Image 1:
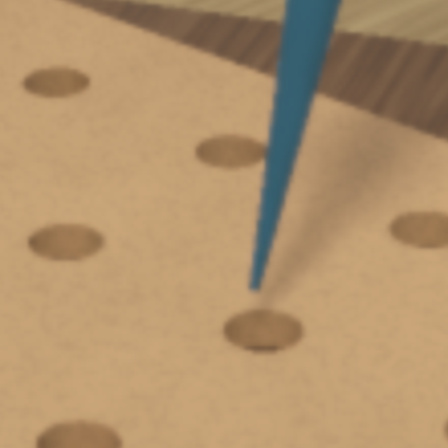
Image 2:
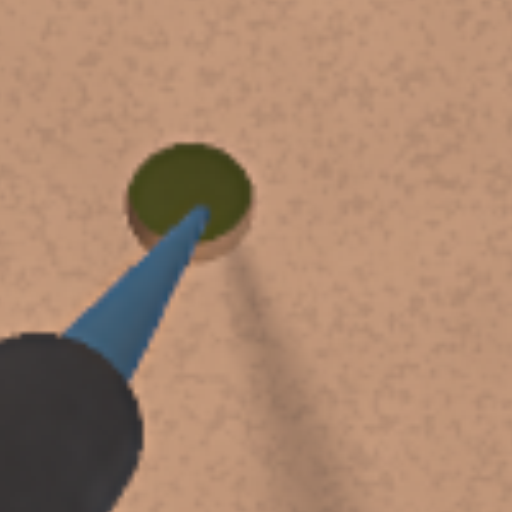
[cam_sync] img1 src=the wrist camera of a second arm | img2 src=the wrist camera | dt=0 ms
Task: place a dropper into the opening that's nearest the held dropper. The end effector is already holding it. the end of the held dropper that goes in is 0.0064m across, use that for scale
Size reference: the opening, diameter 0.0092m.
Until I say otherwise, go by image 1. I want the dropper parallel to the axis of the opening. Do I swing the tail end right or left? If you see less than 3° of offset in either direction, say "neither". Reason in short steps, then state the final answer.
Tip at [254, 288]
30 mm back along its center line: [301, 59]
If it were straight, that would be at [267, 36]
The difference has a component of 34.6 px right
At about 9.76 px/mm, that's 34.6 / 9.76 = 3.5 mm
Its tail end leans asin(3.5 / 30) = 7° that way, so its tip points left
So: Left
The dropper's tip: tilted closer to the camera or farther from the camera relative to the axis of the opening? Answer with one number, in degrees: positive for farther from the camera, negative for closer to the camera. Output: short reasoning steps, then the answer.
If it were straight, the dropper would be seen about 60° from end-on
It's seen about 52° from end-on
Its tail end leans 60 - 52 = 8° closer to the camera, so its tip points farther from the camera
So: +8
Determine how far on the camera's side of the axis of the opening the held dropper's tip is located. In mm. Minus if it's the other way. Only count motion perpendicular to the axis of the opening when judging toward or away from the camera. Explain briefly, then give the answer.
Image 1: tip at [254, 288], opening at [263, 330]
Image 2: tip at [201, 214], opening at [190, 204]
Let g be the gap along the axis, d the offset away from image 1's camera, and s the offset to the right in image 1
s ≈ -1.3 mm
In image 1 it looks 4.7 mm out along the axis: 0.85 g + 0.52 d = 4.7
In image 2 it looks 0.8 mm across the axis (right is positive): 0.63 d - 0.77 s = 0.8
Solving: g = 5.7 mm, d = -0.3 mm
So: +0.3
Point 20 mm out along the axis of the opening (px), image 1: [272, 171]
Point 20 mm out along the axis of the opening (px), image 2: [184, 295]
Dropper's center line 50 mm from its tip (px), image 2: [27, 451]
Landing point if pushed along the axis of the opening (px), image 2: [202, 190]
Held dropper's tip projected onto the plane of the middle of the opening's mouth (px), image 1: [252, 331]
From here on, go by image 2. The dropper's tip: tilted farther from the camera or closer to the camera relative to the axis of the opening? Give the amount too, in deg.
Farther, 2°
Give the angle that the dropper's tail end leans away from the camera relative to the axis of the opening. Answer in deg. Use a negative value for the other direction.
-2
